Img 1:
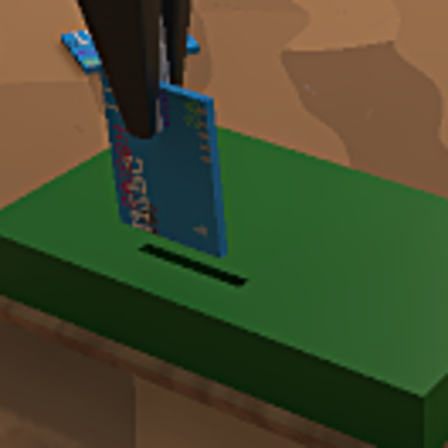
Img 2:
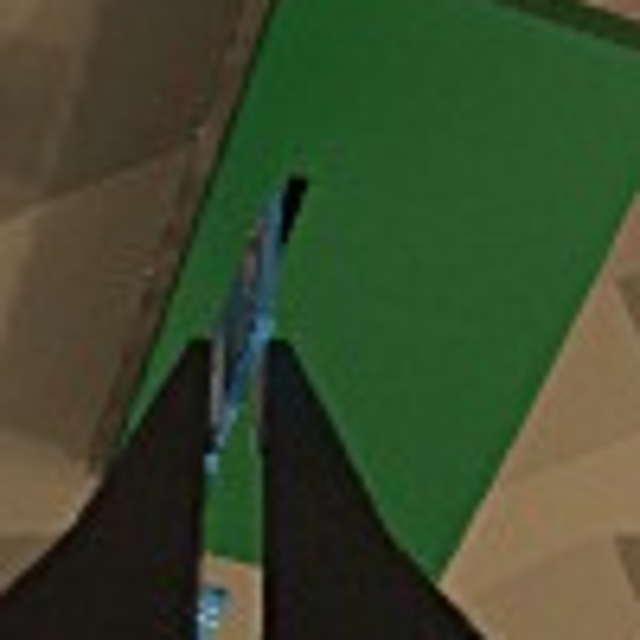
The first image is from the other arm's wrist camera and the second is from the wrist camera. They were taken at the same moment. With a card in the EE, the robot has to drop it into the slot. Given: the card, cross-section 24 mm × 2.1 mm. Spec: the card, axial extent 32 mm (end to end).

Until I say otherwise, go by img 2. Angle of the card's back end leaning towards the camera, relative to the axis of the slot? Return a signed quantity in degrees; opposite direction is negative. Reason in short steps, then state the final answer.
Leading end at (246, 266)
30 mm back along its center line: (235, 386)
If it were straight, that would be at (235, 386)
The difference has a component of 0.0 px away from the camera
At about 6.7 px/mm, that's 0.0 / 6.7 = 0.0 mm
Its back end leans asin(0.0 / 30) = 0° that way
Answer: 0
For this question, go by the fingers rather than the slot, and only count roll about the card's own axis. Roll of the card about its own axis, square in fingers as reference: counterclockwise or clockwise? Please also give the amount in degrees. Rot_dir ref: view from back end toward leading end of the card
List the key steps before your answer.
Across its leading end, its midline runs from (239, 264) to (253, 268)
Square in the fingers, that would run from (238, 266) to (253, 266)
So it's rolled about 18° clockwise
Answer: 18 degrees clockwise
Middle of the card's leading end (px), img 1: (173, 238)
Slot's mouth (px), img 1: (192, 265)
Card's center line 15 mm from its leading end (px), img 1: (165, 167)
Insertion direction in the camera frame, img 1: [-0.04, 0.85, 0.53]
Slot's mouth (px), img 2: (273, 249)
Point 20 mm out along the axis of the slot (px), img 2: (268, 321)
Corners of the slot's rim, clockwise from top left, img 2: (290, 173), (310, 180), (256, 320), (237, 314)
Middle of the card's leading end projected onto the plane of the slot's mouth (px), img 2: (248, 239)
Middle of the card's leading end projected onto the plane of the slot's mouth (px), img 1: (177, 273)
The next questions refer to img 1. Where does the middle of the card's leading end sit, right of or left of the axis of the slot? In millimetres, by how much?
2.9 mm left
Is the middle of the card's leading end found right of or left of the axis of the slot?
Left
